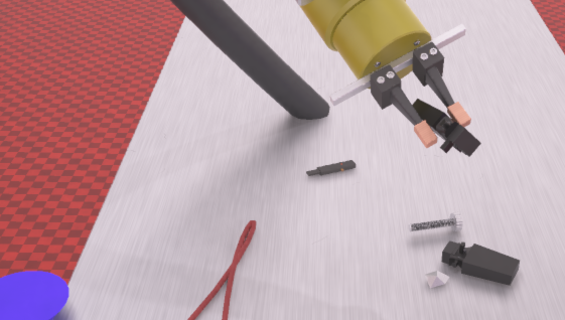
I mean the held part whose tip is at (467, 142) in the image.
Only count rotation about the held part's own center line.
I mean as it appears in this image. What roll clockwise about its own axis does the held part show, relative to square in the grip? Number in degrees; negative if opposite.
-24
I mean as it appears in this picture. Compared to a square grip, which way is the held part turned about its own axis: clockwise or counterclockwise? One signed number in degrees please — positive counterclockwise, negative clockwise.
24
